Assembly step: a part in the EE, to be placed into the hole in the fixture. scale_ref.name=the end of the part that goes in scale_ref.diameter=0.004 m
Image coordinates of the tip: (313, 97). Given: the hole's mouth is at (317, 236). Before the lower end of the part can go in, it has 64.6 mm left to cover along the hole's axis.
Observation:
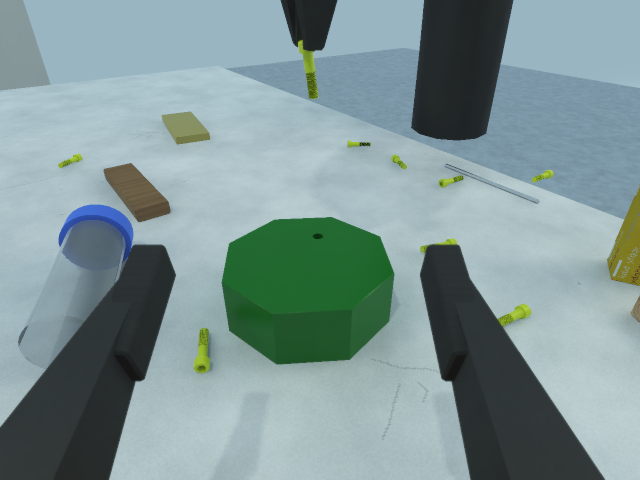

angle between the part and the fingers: 8°

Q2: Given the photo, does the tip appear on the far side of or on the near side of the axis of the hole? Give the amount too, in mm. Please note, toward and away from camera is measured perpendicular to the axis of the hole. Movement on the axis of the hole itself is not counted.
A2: 0.8 mm to the near side

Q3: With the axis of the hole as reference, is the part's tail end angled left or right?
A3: left

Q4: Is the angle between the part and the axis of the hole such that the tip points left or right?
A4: right
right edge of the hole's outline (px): (323, 236)
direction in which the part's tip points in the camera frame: [0.13, 0.82, 0.56]
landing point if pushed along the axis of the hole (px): (315, 237)
